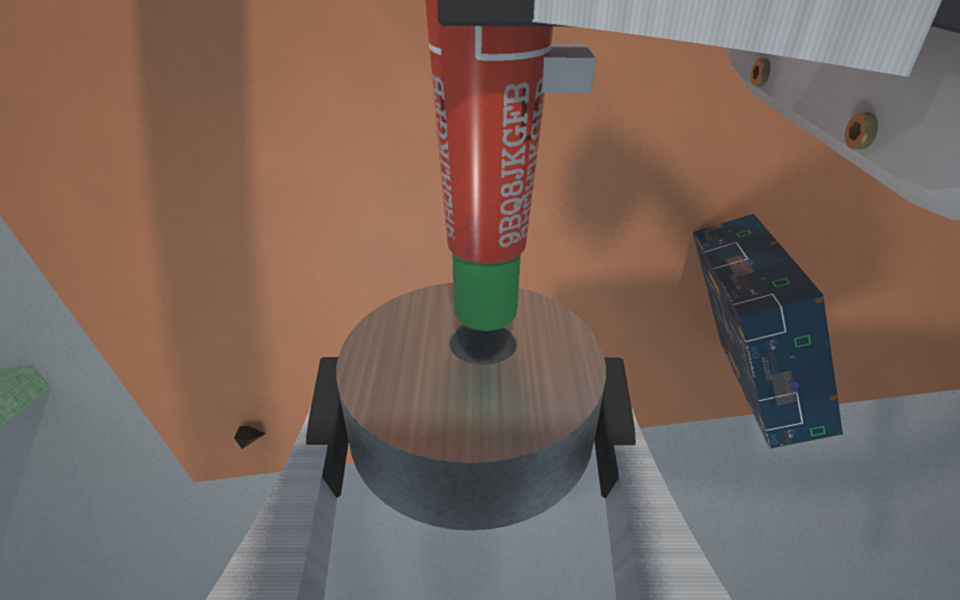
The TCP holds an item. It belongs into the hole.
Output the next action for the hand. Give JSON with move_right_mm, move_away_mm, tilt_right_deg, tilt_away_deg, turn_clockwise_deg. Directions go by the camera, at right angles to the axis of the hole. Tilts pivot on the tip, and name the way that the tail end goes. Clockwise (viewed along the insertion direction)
{"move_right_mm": -0.4, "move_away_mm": 0.1, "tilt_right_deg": 0, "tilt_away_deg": 0, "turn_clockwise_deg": 0}
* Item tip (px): (485, 311)
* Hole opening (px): (483, 341)
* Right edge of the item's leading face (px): (515, 312)
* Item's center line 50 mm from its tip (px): (489, 60)
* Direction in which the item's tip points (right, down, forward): [-0.01, 0.82, 0.58]
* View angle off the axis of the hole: 50 degrees
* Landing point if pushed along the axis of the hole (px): (485, 341)
